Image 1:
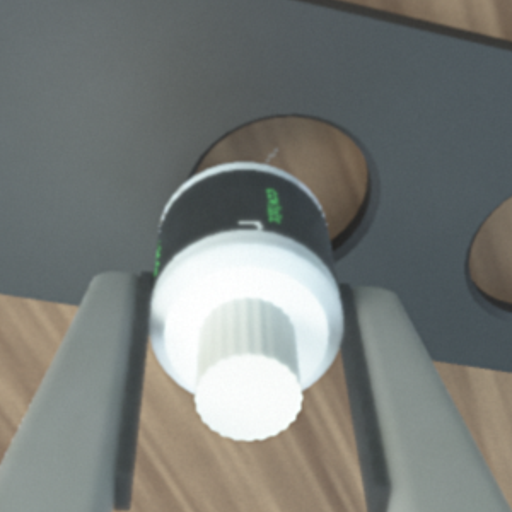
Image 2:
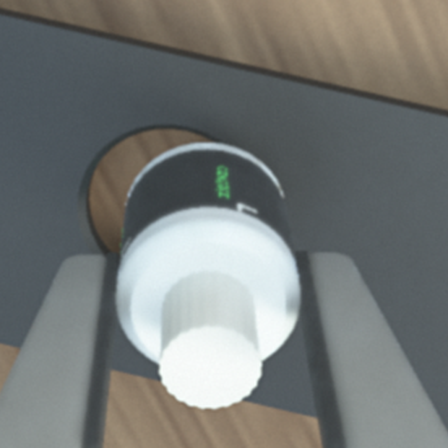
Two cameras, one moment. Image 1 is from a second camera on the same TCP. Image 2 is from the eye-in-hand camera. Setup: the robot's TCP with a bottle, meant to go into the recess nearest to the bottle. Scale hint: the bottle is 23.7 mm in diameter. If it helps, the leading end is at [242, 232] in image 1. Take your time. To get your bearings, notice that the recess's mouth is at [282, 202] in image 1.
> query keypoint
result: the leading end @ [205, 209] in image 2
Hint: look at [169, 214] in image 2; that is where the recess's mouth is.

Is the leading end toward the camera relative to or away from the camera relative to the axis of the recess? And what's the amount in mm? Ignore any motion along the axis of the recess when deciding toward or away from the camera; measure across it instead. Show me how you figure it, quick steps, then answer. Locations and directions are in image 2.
Image 2: leading end at [205, 209], recess at [169, 214]
Image 1: leading end at [242, 232], recess at [282, 202]
Let g be the gap along the axis, d the offset away from image 2's camera, and s the offset to the right in image 2
s ≈ 5.0 mm
In image 2 it looks -2.3 mm out along the axis: 0.4 g + 0.92 d - 0.04 s = -2.3
In image 1 it looks 2.8 mm out along the axis: 0.57 g - 0.68 d - 0.46 s = 2.8
Solving: g = 4.1 mm, d = -4.1 mm
Answer: toward, 4.1 mm
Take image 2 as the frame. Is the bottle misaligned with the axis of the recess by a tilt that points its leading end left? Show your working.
Leading end at [205, 209]
30 mm back along its center line: [209, 326]
If it were straight, that would be at [181, 302]
The difference has a component of 33.1 px right
At about 8.14 px/mm, that's 33.1 / 8.14 = 4.1 mm
Its tail end leans asin(4.1 / 30) = 8° that way, so its leading end points left
Answer: yes
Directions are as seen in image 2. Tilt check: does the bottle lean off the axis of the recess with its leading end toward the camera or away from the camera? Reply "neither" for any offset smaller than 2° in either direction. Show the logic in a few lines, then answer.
Leading end at [205, 209]
30 mm back along its center line: [209, 326]
If it were straight, that would be at [181, 302]
The difference has a component of 16.9 px away from the camera
At about 7.21 px/mm, that's 16.9 / 7.21 = 2.3 mm
Its tail end leans asin(2.3 / 30) = 4° that way, so its leading end points toward the camera
Answer: toward
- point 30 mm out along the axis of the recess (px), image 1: [318, 338]
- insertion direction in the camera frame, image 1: [-0.10, -0.59, 0.80]
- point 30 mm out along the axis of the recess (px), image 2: [139, 303]
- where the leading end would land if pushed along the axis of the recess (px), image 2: [207, 200]
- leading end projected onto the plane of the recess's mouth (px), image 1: [239, 216]
